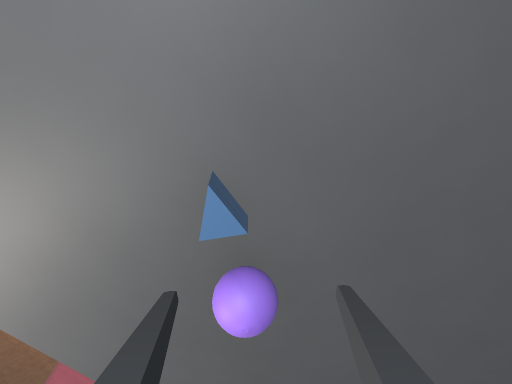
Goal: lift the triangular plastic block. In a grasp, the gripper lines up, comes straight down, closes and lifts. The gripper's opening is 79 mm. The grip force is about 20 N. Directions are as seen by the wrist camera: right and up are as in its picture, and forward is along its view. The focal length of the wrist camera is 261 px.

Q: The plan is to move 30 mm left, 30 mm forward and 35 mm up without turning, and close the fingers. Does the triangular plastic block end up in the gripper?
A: Yes.
